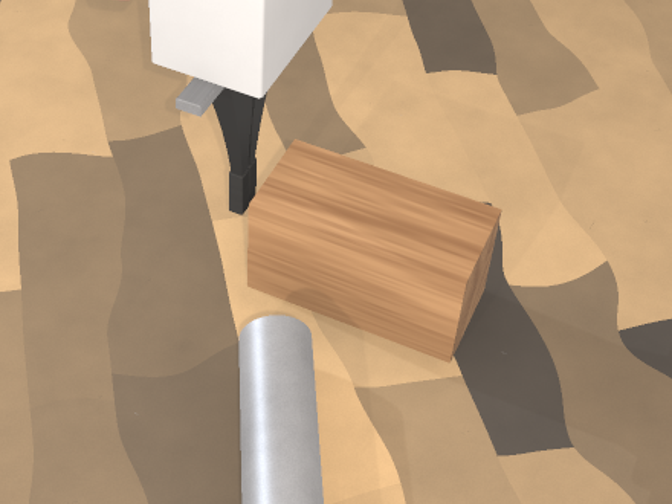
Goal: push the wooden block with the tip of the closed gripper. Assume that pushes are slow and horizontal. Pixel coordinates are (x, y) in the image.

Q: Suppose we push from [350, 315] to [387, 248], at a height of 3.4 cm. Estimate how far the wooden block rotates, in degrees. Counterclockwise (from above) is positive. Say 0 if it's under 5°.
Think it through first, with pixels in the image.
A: In the image, it goes mostly up.
The center of mass is at [370, 248]. Projected to the push's height, it's at [371, 241].
The push's line passes right of the center of mass.
Pushing up, right of the center of mass, turns it counterclockwise.
Answer: 18
